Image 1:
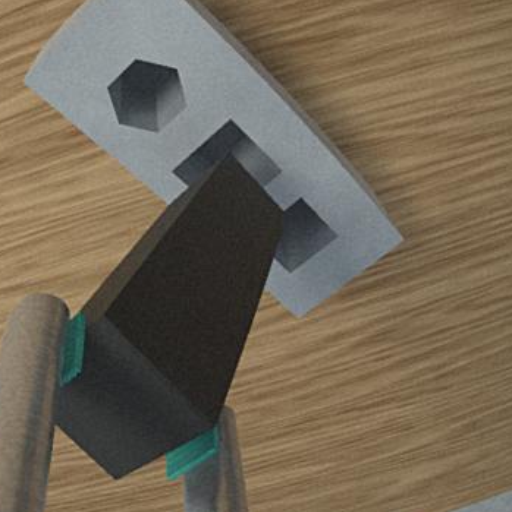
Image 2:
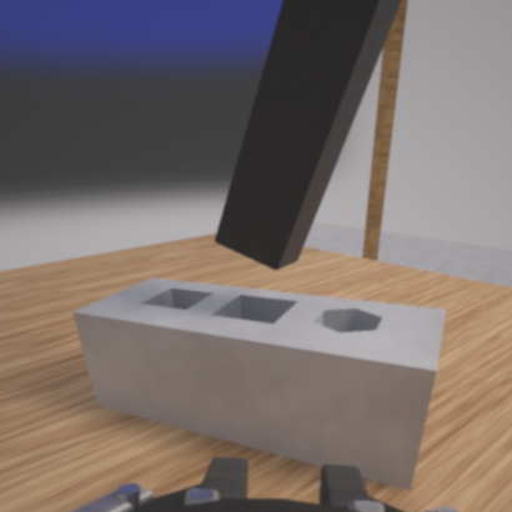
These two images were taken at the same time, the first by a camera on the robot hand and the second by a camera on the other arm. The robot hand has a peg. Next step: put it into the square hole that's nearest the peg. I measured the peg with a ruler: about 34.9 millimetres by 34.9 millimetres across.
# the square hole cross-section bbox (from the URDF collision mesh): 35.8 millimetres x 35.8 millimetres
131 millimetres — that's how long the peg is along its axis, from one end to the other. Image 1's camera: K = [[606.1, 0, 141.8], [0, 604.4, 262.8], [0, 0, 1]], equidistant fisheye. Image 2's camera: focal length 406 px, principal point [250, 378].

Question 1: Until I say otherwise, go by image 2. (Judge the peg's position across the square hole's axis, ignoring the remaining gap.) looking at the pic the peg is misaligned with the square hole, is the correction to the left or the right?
to the left
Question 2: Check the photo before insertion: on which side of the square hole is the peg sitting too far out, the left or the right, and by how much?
The right, 1.9 mm
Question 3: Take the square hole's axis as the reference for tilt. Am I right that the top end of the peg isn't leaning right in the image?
No
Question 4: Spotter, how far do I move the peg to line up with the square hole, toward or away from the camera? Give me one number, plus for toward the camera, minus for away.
+4.2 mm
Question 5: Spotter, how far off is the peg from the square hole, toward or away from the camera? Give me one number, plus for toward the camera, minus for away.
-4.2 mm
